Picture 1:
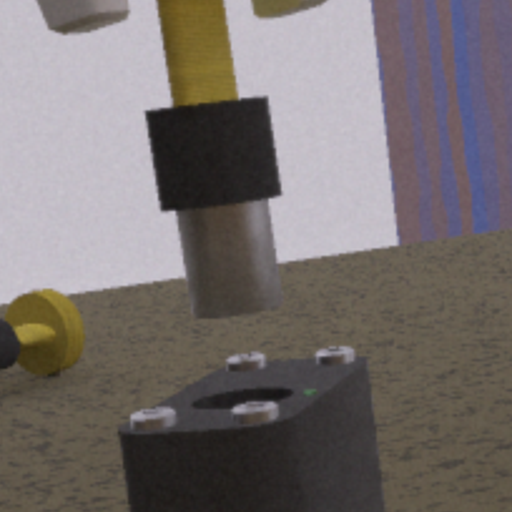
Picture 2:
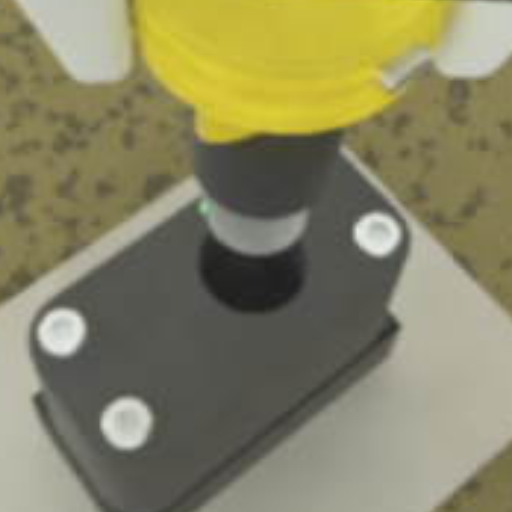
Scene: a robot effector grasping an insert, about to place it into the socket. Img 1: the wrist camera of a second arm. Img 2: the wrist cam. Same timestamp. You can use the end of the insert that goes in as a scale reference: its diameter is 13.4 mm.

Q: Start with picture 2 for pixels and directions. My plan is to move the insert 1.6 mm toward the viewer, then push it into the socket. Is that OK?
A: No. Swing the insert's tail end 2° away from the viewer, pivoting on its tip. Then make that move, and guide it straight in.
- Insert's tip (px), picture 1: (238, 311)
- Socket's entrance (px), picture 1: (242, 398)
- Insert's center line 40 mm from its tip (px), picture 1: (196, 35)
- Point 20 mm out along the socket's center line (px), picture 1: (225, 264)
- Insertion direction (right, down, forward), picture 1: [0.09, 0.98, 0.20]
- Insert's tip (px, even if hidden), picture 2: (256, 208)
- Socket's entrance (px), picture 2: (252, 261)
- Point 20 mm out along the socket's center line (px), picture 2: (260, 194)
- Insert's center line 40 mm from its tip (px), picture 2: (276, 37)
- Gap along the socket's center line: 13.2 mm
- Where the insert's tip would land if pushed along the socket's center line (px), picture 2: (251, 251)
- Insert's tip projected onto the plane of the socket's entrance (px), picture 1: (249, 399)
